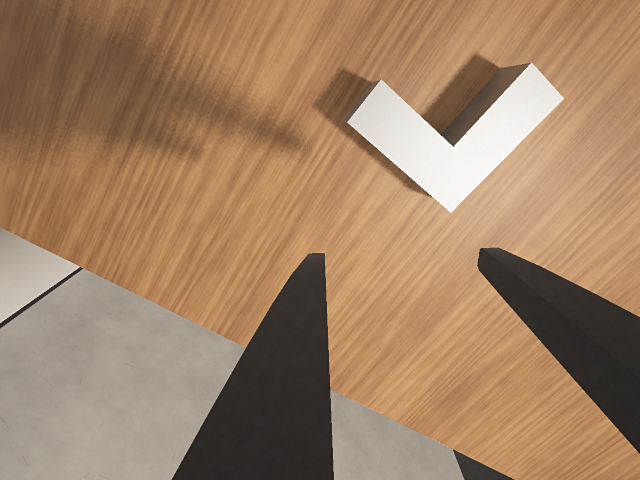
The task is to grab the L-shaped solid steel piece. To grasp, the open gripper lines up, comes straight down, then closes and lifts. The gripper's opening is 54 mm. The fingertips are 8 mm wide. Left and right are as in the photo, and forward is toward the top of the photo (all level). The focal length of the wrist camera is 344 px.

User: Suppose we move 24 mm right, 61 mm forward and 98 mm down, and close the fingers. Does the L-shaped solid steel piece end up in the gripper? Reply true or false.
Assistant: false

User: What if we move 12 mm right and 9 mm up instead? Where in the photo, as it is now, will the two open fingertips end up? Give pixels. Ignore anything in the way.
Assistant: (362, 273) and (527, 268)
